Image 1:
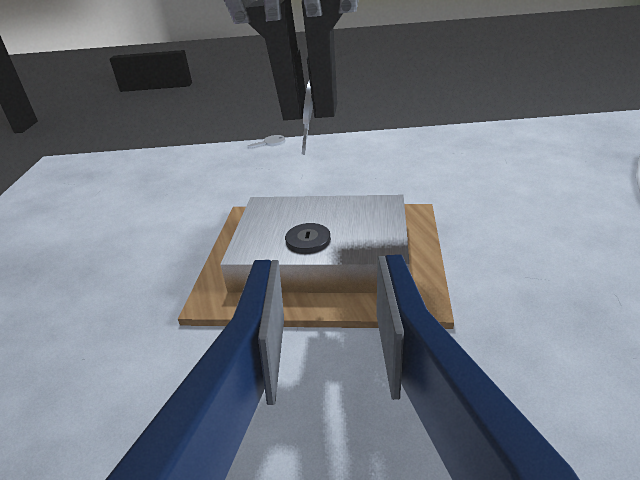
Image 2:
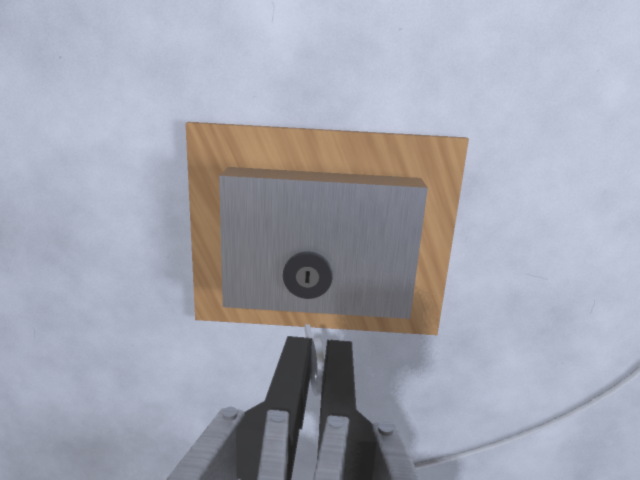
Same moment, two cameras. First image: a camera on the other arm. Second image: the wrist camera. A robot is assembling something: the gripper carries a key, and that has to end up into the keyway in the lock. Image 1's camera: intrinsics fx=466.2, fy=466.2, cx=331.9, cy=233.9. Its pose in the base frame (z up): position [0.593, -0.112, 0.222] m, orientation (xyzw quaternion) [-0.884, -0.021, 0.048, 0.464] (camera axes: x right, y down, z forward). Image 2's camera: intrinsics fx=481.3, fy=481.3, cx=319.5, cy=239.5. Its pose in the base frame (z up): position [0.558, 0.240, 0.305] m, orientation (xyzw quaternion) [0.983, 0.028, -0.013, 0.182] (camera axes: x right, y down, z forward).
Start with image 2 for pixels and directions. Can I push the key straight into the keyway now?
No. Tilt the key's rear end 12° left, pivoting on its tip. Shift the key 3 mm left and 1 mm to the far side. Then push it straight in.
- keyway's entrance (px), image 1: x=307, y=235
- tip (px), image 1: x=303, y=153
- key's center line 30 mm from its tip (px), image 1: x=309, y=101
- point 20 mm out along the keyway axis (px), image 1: x=304, y=207
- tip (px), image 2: x=306, y=327
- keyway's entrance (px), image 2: x=307, y=277
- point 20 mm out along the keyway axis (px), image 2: x=305, y=293
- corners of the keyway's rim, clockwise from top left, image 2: x=305, y=270, x=309, y=271, x=309, y=283, x=305, y=283
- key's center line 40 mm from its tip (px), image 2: x=320, y=383
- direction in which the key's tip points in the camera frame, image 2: [-0.17, -0.36, 0.92]
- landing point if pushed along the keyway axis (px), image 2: x=312, y=276
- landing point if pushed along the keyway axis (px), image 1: x=312, y=234
